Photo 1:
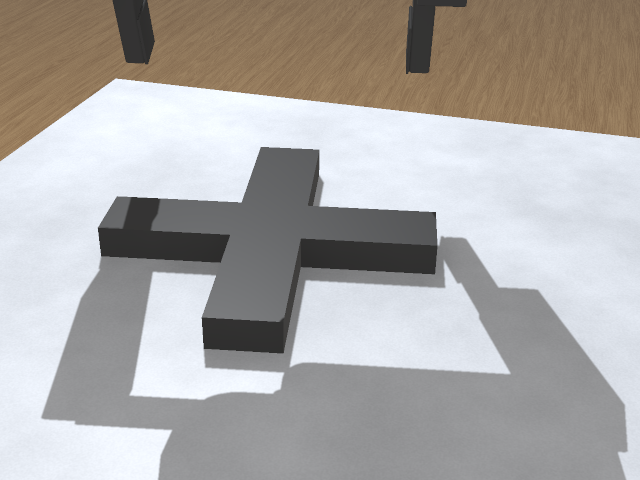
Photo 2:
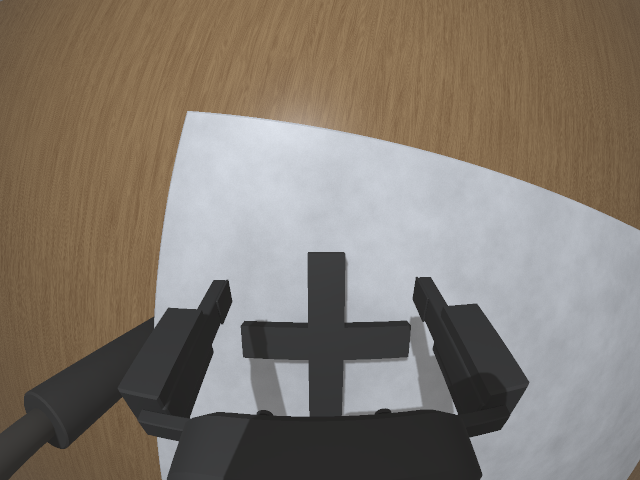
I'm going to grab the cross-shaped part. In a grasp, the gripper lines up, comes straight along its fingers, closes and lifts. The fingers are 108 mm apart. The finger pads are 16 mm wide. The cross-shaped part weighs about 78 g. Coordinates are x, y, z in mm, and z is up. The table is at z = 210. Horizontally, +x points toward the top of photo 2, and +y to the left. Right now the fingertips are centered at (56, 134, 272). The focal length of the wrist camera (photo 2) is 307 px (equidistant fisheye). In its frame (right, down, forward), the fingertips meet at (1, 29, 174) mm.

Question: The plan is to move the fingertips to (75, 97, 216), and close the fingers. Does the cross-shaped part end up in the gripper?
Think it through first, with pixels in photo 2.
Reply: Open fingertips: (299, 250) and (438, 248)
Their height above the table: 6 mm
Way in: clear.
The fingers overlap it by 10 mm from their tips.
They meet a corner or a slope.
That's too steep for friction to hold.
Answer: No

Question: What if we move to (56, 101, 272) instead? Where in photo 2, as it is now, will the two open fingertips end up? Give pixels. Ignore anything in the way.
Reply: (284, 291) and (462, 286)

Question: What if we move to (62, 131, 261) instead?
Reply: (239, 278) and (414, 275)

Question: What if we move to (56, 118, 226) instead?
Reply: (269, 277) and (416, 274)

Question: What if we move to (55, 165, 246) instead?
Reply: (198, 282) and (356, 282)

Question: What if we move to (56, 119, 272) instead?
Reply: (255, 291) and (437, 287)

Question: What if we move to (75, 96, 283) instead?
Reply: (291, 261) and (479, 257)

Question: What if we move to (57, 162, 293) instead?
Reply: (171, 295) and (372, 296)

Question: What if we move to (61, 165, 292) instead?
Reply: (167, 287) and (366, 288)
